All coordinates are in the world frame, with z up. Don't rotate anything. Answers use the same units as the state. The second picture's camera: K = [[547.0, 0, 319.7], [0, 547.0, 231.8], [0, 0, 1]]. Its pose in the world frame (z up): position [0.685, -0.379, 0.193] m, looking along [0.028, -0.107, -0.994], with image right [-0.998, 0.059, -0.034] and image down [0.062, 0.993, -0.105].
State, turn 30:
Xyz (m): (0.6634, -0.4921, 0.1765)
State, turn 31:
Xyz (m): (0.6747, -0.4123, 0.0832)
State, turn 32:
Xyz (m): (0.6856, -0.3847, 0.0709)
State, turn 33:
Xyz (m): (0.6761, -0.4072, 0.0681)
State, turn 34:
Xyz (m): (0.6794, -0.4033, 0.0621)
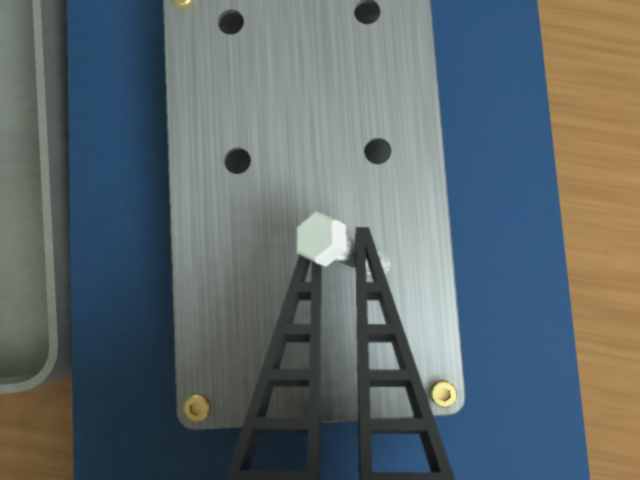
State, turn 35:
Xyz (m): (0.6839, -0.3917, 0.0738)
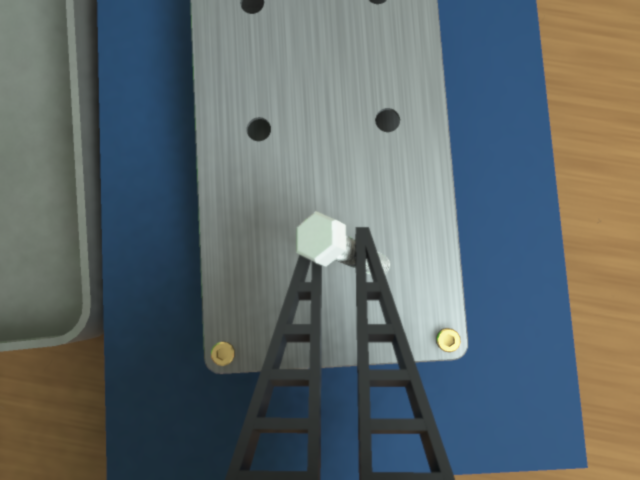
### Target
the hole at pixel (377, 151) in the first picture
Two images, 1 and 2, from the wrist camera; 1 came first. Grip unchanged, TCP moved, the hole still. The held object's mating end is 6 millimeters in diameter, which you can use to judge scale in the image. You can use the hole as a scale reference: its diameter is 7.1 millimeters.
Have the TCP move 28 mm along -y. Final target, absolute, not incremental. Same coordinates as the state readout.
(0.6839, -0.4197, 0.0738)
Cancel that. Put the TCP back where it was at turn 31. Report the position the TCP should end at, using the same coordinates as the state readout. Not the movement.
(0.6747, -0.4123, 0.0832)
